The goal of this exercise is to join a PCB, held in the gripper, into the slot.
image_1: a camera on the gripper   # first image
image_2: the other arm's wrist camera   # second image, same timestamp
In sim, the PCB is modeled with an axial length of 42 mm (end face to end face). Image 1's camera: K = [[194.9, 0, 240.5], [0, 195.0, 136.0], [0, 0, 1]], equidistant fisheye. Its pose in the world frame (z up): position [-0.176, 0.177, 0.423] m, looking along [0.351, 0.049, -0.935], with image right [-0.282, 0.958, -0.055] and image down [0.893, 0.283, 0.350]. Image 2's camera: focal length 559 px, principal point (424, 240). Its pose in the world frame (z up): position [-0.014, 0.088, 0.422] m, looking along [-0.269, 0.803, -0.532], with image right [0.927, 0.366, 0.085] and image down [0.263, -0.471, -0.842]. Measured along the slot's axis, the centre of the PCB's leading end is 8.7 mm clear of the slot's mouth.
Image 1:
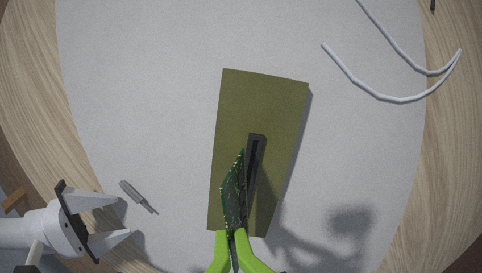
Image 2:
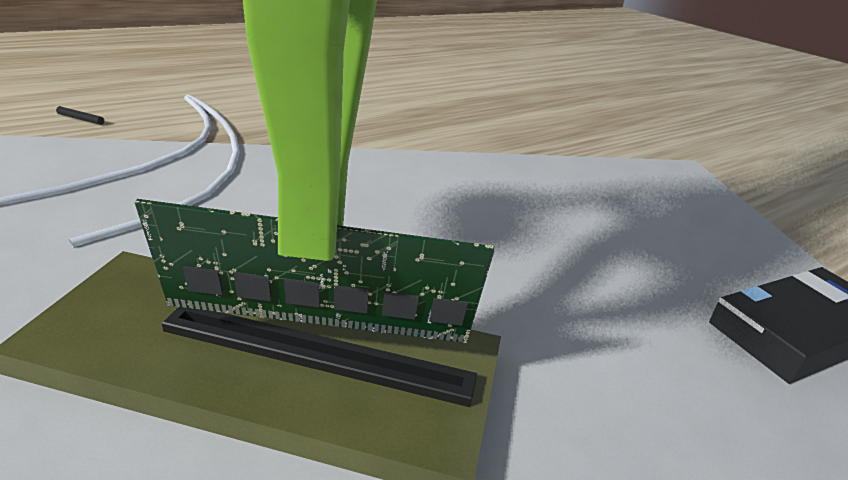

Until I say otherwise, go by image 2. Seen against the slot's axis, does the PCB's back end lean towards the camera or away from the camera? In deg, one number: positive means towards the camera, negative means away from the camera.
+13
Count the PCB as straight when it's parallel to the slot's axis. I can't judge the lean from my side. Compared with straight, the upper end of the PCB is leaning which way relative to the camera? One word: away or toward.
toward
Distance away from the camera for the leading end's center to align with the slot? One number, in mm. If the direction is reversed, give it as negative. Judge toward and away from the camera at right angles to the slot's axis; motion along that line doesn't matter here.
-1.1
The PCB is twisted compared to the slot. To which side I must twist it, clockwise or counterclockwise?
Clockwise
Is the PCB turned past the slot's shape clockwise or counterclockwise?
counterclockwise
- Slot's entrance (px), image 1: (245, 194)
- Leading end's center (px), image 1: (246, 201)
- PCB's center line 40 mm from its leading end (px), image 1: (230, 243)
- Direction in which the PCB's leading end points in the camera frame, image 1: [0.26, -0.39, 0.88]
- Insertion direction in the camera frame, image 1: [0.06, -0.35, 0.94]
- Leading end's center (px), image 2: (319, 322)
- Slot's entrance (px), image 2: (316, 346)
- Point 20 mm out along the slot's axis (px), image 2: (315, 296)
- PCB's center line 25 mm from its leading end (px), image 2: (318, 268)
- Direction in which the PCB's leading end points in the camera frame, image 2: [-0.12, 0.70, 0.70]
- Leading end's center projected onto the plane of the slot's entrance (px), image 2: (319, 344)
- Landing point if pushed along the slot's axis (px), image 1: (246, 194)
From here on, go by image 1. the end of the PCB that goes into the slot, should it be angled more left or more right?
left
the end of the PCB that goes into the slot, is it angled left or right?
right
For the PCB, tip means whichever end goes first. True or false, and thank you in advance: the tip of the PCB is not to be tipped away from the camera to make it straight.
False
